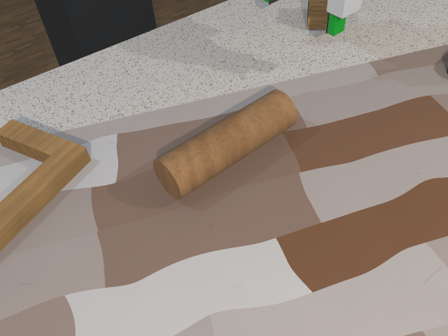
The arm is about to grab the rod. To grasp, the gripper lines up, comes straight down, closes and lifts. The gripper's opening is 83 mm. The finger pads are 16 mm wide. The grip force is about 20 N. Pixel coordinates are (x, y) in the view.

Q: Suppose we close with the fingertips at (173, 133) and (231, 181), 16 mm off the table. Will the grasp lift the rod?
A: Yes
